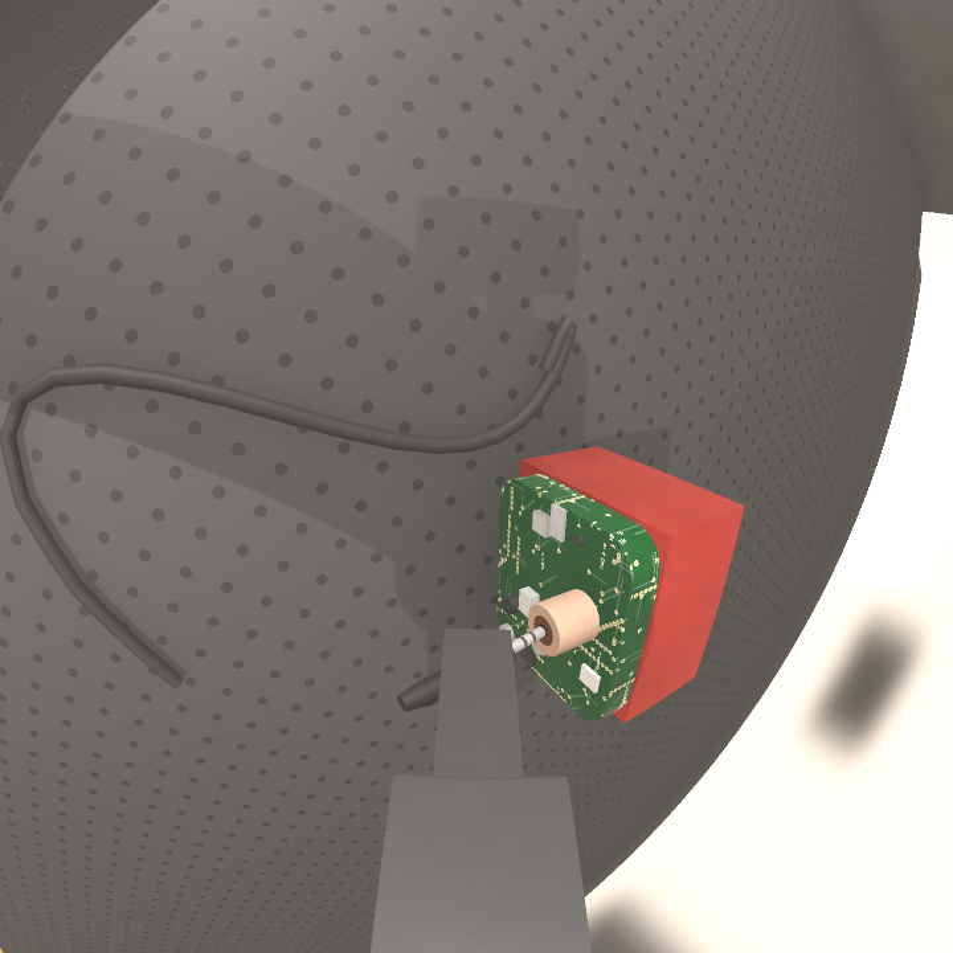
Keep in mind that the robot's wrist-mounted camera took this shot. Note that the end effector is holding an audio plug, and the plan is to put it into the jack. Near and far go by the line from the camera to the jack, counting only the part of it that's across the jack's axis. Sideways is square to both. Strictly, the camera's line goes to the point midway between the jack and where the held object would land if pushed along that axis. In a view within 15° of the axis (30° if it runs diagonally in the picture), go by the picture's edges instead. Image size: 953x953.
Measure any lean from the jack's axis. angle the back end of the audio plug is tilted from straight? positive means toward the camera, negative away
+6°
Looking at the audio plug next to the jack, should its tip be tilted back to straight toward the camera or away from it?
Its tip should be tilted back toward the camera.
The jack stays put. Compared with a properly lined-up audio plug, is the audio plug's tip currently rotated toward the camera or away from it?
The tip is rotated 6° away from the camera.
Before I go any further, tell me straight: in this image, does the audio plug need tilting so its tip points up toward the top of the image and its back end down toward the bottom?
No
